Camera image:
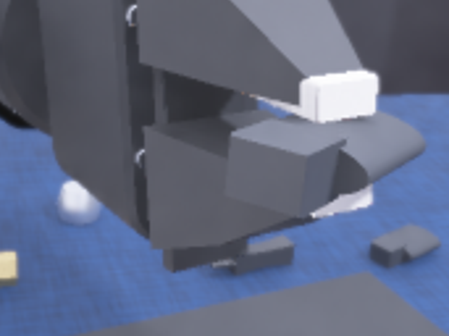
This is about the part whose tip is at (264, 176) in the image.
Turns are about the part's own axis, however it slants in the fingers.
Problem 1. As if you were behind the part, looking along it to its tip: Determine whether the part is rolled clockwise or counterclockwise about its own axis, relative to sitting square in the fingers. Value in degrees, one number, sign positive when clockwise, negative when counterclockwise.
-5.2

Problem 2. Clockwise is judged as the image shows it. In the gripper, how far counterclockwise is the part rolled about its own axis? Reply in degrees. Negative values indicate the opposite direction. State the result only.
-5.2

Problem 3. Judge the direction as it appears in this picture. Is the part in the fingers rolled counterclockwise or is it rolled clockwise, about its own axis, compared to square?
clockwise

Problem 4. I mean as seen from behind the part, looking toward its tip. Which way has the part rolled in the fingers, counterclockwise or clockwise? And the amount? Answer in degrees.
5.2° counterclockwise
